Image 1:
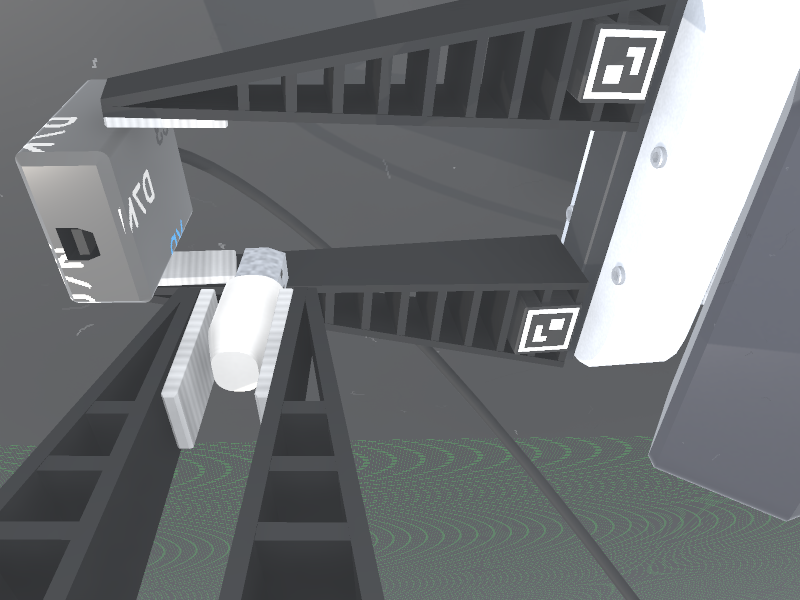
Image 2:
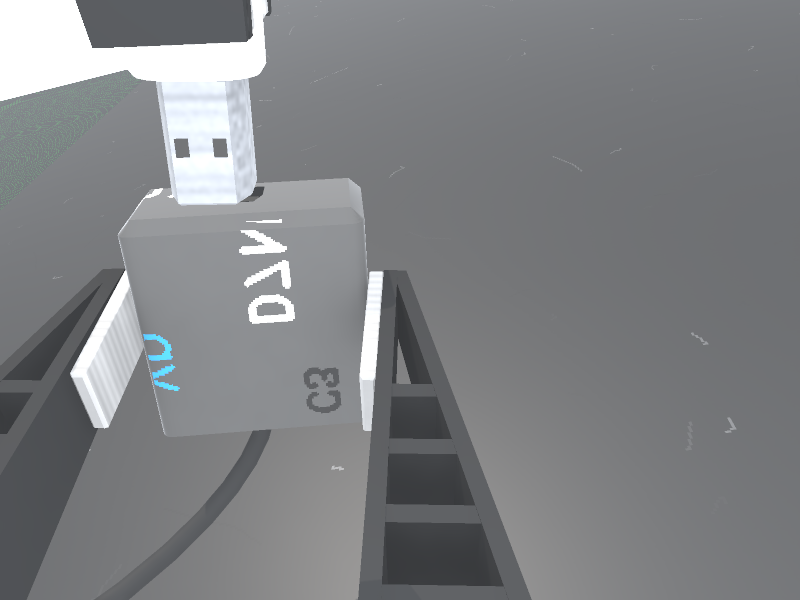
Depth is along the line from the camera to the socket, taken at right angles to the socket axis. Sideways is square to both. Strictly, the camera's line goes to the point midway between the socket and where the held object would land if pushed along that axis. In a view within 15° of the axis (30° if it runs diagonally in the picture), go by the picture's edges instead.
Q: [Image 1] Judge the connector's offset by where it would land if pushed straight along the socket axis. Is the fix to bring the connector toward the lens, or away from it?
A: Away from the lens, 26.9 mm.
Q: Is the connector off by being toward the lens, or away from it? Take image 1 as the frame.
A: Toward the lens, 26.9 mm.
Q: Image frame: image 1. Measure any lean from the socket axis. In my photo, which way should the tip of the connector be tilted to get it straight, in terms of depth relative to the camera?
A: Toward the camera
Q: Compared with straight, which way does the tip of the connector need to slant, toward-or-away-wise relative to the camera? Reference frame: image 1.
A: Toward the camera
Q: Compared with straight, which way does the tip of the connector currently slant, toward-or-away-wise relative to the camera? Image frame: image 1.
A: Away from the camera
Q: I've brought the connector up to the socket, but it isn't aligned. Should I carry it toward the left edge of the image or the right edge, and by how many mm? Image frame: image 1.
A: The left edge, 34.2 mm
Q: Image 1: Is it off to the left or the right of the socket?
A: right
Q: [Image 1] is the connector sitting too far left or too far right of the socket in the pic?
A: too far right
